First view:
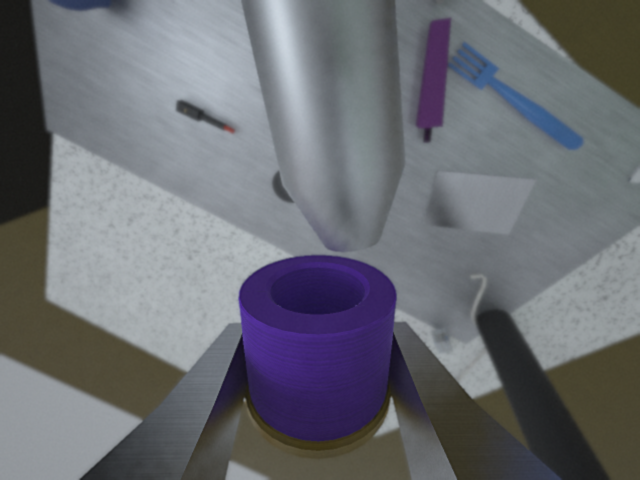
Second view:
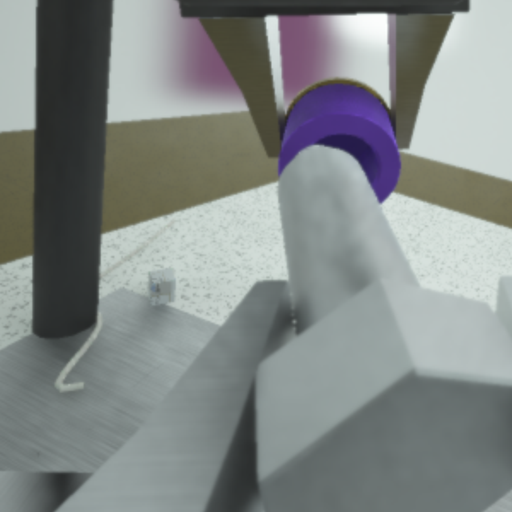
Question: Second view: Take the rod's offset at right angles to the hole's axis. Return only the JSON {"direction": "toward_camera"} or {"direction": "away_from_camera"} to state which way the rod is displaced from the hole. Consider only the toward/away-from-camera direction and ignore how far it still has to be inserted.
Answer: {"direction": "toward_camera"}
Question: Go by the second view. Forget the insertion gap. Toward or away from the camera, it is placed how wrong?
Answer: Too much toward the camera
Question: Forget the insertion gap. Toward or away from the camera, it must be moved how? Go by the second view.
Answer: Away from the camera
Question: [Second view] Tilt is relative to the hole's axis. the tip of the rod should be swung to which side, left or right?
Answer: right
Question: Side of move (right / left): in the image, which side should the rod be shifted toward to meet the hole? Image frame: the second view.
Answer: Right
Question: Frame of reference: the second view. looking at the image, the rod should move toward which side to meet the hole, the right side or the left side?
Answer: the right side
